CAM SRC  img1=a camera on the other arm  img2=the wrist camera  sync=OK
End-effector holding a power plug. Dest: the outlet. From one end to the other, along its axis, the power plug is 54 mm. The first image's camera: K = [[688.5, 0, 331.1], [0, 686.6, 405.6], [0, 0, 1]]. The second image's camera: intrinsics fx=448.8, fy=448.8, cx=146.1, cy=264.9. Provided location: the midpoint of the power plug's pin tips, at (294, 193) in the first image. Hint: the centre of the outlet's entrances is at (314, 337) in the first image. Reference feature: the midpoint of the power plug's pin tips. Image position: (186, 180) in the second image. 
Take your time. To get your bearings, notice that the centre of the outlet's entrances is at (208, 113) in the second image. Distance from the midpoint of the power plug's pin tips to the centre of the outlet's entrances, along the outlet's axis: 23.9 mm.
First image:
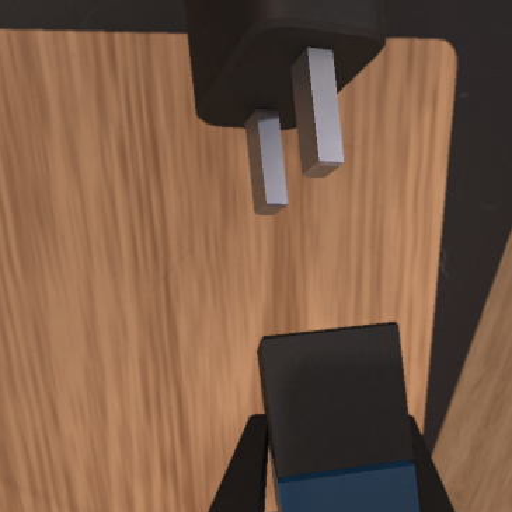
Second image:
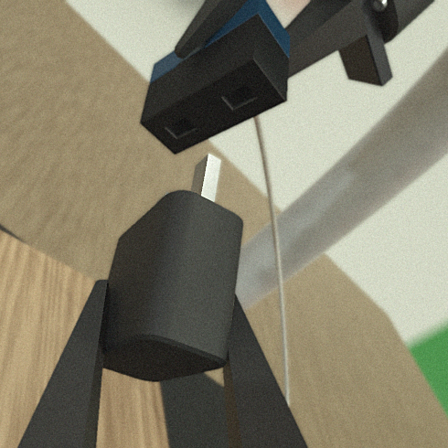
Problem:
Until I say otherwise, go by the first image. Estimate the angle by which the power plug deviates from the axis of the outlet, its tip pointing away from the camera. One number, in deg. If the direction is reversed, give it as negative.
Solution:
-1
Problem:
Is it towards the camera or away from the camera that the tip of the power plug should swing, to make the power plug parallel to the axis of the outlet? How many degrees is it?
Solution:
1° away
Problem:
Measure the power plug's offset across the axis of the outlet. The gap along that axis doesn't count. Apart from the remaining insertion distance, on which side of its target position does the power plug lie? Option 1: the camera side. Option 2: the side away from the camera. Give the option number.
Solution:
2
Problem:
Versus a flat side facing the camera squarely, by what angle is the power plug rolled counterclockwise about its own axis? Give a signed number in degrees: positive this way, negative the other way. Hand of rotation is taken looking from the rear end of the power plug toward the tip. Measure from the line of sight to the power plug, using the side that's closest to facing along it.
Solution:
24
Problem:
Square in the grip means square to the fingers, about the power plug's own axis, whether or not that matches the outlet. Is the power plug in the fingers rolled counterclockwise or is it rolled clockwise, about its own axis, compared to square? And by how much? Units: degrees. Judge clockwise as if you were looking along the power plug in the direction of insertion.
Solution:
30° clockwise
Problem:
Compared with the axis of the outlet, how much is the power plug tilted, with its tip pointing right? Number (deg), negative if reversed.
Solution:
-1
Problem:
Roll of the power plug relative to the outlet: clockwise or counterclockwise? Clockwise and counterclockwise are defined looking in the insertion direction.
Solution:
Counterclockwise
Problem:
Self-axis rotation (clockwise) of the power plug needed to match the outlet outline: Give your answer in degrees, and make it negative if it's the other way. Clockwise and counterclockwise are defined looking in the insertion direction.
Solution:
19
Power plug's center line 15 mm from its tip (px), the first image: (285, 101)
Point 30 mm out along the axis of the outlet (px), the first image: (291, 146)
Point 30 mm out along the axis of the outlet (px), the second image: (196, 193)
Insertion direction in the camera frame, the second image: [0.17, -0.88, 0.45]
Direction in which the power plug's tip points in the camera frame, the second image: [0.20, -0.87, 0.44]
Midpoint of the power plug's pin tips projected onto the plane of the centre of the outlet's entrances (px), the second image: (196, 119)
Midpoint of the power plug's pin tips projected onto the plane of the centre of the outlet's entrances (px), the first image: (312, 338)
